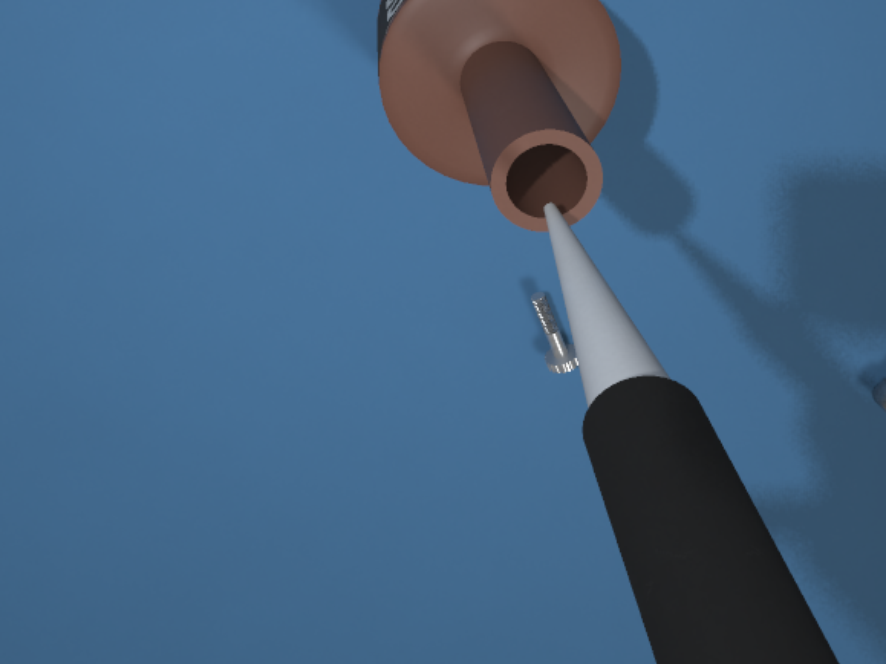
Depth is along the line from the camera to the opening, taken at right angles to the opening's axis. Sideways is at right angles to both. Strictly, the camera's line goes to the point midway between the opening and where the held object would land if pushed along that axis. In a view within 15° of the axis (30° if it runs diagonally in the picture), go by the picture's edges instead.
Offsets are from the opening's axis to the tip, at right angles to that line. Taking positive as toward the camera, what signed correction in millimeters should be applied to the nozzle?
+3.3 mm
